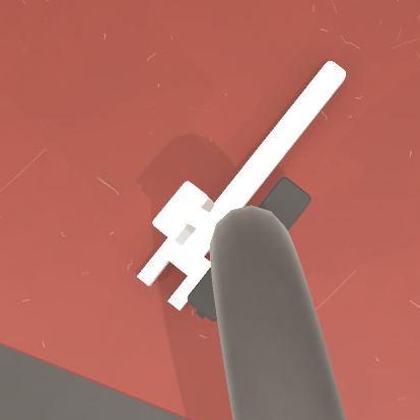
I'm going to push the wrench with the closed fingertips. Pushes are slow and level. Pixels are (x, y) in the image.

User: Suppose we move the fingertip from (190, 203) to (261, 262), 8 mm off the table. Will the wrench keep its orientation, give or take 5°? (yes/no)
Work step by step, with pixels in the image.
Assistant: In the image, it goes mostly right.
The center of mass is at (241, 189).
The push's line passes below the center of mass.
Pushing right, below the center of mass, turns it counterclockwise.
Answer: no
